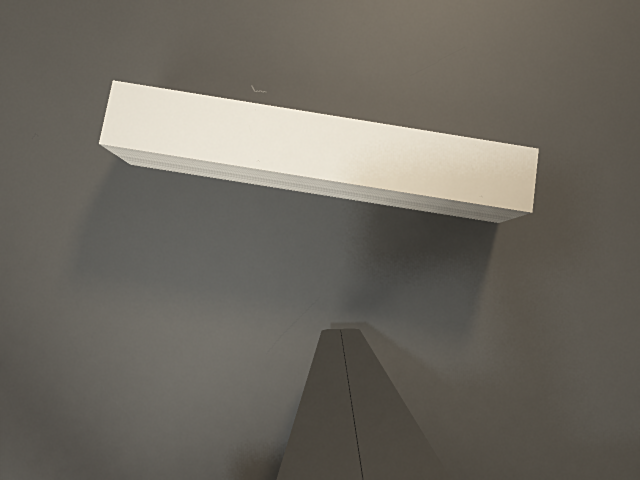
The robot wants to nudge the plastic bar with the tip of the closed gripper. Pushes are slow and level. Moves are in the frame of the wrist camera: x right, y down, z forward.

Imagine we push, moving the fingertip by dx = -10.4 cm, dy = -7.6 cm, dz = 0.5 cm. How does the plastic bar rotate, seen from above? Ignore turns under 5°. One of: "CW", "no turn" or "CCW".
no turn
